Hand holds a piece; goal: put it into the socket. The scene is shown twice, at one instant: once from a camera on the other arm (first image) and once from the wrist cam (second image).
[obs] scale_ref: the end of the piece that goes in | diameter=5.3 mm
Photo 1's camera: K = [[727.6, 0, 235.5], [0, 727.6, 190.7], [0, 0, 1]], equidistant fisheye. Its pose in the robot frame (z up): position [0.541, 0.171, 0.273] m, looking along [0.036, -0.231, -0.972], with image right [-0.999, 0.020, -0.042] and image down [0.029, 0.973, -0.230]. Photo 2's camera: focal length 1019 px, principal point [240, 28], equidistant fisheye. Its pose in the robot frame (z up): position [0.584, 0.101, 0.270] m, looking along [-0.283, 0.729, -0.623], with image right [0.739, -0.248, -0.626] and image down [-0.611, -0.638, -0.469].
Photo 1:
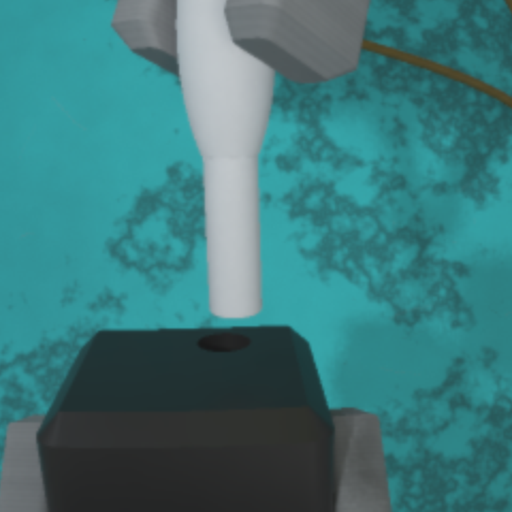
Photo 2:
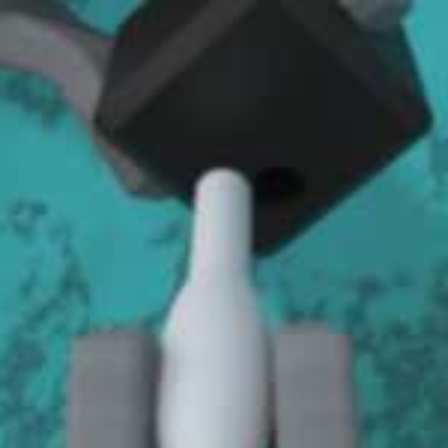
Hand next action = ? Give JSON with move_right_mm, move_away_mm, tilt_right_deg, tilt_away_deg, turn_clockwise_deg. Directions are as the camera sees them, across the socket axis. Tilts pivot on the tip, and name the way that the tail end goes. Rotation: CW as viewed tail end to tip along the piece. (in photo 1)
{"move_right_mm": -1.4, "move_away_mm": 6.9, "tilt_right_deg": 0, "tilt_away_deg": 0, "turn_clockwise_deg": 0}
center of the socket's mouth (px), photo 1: [224, 342]
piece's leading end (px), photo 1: [235, 310]
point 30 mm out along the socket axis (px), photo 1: [213, 72]
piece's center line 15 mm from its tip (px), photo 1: [230, 163]
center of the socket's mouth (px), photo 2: [278, 189]
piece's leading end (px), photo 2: [223, 190]
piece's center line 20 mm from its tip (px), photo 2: [218, 319]
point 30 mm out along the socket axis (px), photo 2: [287, 382]
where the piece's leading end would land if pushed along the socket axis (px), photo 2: [224, 159]
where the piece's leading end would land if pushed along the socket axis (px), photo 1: [237, 364]
